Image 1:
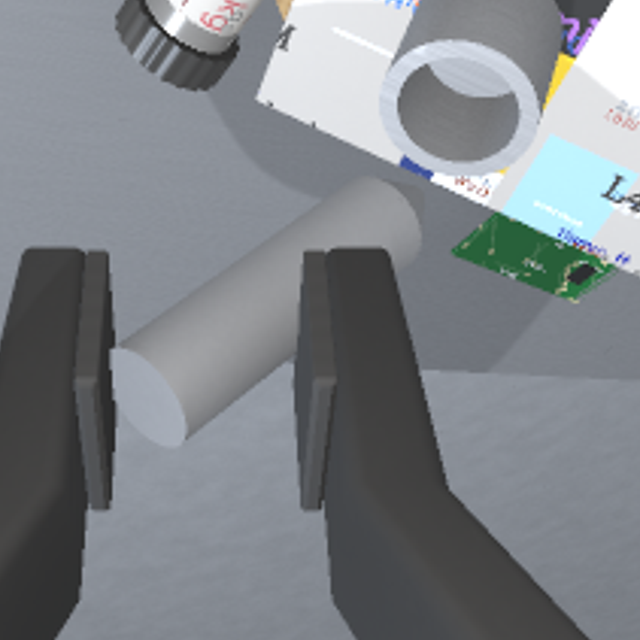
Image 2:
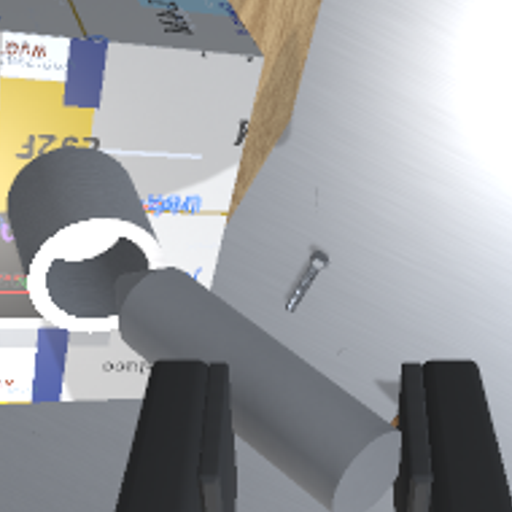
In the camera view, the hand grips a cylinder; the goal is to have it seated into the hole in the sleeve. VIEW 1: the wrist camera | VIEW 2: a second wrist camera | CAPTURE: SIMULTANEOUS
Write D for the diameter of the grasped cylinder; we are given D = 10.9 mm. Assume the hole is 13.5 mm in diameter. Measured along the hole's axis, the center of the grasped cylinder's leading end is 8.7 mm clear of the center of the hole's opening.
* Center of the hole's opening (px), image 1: (457, 111)
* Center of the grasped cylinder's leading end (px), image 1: (416, 195)
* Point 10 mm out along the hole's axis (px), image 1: (437, 165)
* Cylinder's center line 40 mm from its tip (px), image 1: (155, 389)
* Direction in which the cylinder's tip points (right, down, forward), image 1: [0.69, -0.52, 0.50]
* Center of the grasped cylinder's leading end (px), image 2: (122, 282)
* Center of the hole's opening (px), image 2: (98, 277)
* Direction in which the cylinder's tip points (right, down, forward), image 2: [-0.69, -0.55, 0.46]
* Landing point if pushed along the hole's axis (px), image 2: (106, 240)
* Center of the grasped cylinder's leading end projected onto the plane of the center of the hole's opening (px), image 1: (434, 148)
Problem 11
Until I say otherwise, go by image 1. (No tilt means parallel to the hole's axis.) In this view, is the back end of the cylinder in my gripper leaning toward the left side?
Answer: Yes
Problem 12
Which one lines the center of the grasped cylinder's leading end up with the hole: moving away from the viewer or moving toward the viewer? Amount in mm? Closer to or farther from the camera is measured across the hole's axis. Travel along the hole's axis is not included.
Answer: Toward, 5.7 mm
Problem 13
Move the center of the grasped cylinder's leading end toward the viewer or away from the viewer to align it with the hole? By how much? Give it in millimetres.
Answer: Toward, 5.7 mm
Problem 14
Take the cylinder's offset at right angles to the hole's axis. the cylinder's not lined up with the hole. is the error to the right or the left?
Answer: to the left
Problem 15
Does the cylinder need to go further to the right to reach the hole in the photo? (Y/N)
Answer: Y
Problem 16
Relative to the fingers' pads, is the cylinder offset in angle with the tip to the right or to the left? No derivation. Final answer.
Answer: Right
